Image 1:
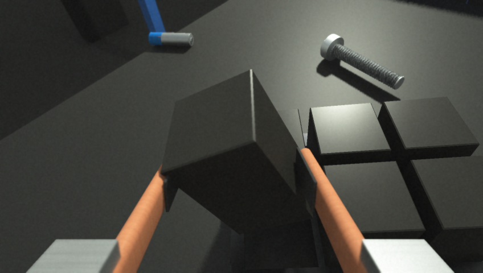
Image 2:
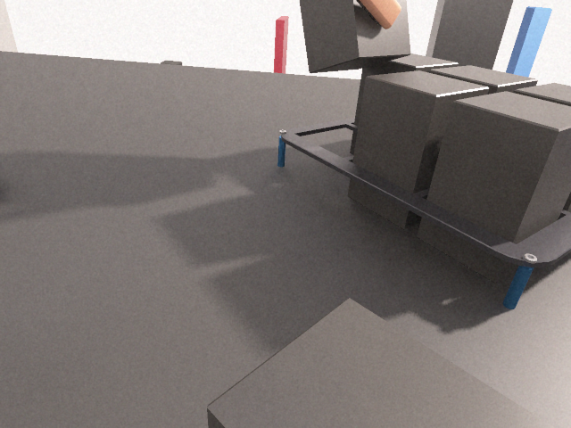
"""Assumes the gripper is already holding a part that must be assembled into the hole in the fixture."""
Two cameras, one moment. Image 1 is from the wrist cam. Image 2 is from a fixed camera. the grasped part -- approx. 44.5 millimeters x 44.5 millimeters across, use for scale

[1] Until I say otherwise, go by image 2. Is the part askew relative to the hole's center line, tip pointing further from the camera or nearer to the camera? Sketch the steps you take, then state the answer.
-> If it were straight, the part would be seen about 81° from end-on
It's seen about 96° from end-on
Its top leans 96 - 81 = 15° further from the camera, so its tip points nearer to the camera
Final answer: nearer
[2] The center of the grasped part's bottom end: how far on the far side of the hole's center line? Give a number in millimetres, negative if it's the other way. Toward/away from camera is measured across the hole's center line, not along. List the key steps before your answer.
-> Image 2: tip at (358, 64), hole at (344, 139)
Image 1: tip at (272, 192), hole at (278, 232)
Let g be the gap along the axis, d the offset away from image 2's camera, and s the offset to the right in image 2
s ≈ 2.4 mm
In image 2 it looks 46.2 mm out along the axis: 0.95 g + 0.32 d = 46.2
In image 1 it looks -2.6 mm across the axis (right is positive): -0.72 d + 0.69 s = -2.6
Solving: g = 46.6 mm, d = 5.9 mm
Final answer: 5.9
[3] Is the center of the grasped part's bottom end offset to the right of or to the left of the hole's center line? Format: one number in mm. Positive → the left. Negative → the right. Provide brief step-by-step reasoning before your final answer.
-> Tip at (358, 64), hole at (344, 139)
Gap along the axis ≈ 46.9 mm
Pushed straight in, it lands at (348, 136)
Its miss has a component of 3.6 px to the right
Scale that way ≈ 1.49 px/mm
Offset = 3.6 / 1.49 = 2.4 mm
Final answer: -2.4
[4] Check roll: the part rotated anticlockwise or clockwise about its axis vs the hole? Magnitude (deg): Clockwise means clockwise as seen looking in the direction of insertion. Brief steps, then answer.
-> Across its tip, its midline runs from (335, 71) to (385, 57)
Matched to the hole, that would run from (335, 71) to (385, 57)
So it's rolled about 0°
Final answer: 0 degrees
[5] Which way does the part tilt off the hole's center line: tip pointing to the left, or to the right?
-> right
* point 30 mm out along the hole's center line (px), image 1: (277, 213)
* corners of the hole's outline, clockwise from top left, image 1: (244, 203), (307, 200), (318, 267), (244, 269)
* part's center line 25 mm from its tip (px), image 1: (254, 171)
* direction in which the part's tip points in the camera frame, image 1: [0.46, 0.58, 0.67]
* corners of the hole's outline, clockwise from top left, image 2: (294, 133), (346, 123), (396, 144), (342, 158)
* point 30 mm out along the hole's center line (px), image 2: (350, 93)
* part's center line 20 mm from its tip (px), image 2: (355, 30)
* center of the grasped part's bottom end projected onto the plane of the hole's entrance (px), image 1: (274, 225)
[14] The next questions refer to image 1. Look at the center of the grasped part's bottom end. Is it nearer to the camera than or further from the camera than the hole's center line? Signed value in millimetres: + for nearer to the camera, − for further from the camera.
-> -5.9
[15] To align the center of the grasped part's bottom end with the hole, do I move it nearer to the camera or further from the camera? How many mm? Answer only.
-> 5.9 mm nearer
